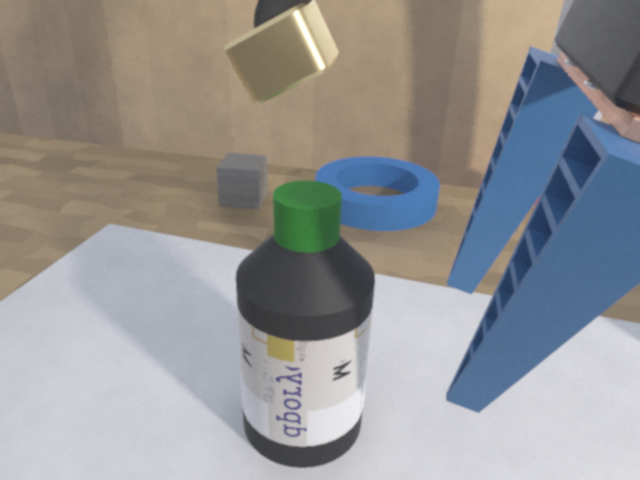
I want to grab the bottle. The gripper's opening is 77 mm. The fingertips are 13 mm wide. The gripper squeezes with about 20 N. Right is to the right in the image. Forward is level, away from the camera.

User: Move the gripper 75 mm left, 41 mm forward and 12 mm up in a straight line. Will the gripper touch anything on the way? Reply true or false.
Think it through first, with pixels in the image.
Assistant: Path of the gripper's tip: (460, 337) to (296, 261)
Height above the table: 63 mm to 76 mm
After 45 mm, a finger hits the bottle at (345, 343).
Answer: true
